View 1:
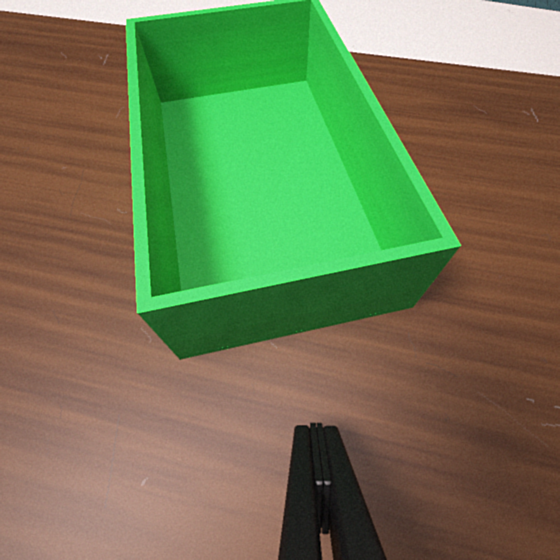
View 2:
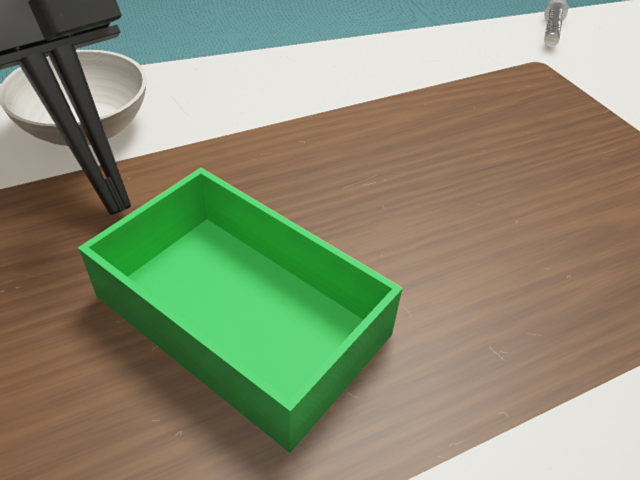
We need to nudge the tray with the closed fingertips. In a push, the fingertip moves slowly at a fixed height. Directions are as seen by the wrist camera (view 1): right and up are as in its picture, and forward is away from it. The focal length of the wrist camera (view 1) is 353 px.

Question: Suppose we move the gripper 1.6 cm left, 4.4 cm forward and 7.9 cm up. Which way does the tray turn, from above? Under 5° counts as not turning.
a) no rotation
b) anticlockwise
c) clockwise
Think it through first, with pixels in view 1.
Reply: The push goes from (315, 444) to (269, 221).
In view 1, it goes mostly up.
The center of mass is at (258, 162). Projected to the push's height, it's at (259, 172).
The push's line passes through the center of mass.
Pushing up, through the center of mass, slides it with almost no turn.
Answer: a

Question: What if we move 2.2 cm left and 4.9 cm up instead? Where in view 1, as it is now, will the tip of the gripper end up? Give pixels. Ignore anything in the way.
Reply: (247, 292)
